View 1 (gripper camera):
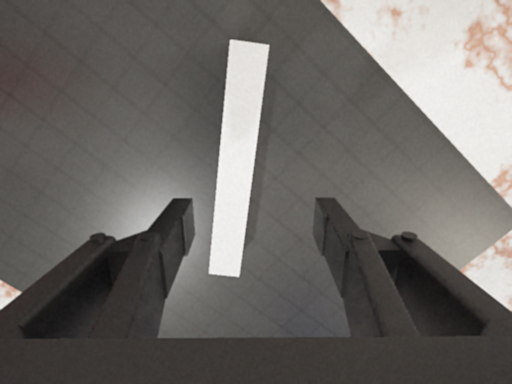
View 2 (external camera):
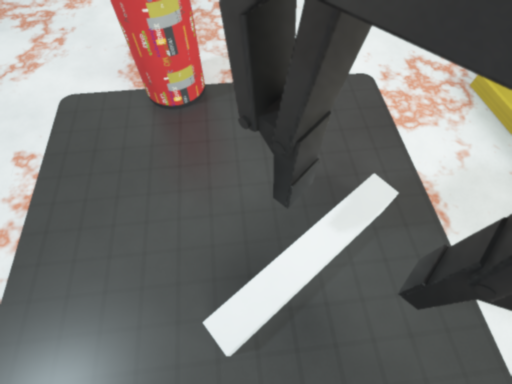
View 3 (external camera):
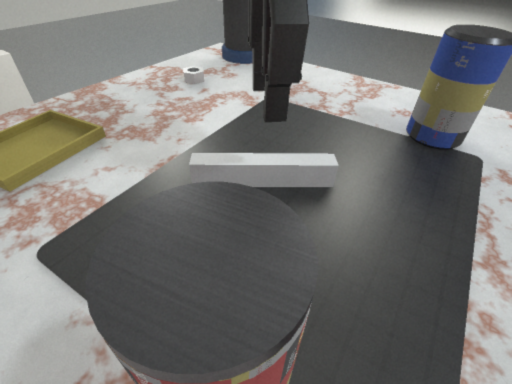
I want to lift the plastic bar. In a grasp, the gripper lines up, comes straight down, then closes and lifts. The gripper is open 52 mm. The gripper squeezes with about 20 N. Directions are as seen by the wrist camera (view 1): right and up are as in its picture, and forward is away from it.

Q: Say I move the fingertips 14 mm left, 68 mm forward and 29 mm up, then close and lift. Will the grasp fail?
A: No.

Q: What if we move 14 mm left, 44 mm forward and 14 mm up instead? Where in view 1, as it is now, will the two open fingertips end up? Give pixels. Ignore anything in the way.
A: (184, 186) and (275, 186)

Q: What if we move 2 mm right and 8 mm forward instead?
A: (201, 215) and (313, 214)

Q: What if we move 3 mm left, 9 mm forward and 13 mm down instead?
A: (190, 242) and (302, 242)

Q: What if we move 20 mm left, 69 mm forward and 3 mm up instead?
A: (184, 204) and (264, 204)

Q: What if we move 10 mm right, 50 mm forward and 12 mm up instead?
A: (228, 189) and (316, 189)

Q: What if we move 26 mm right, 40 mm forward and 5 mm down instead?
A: (254, 220) and (347, 219)
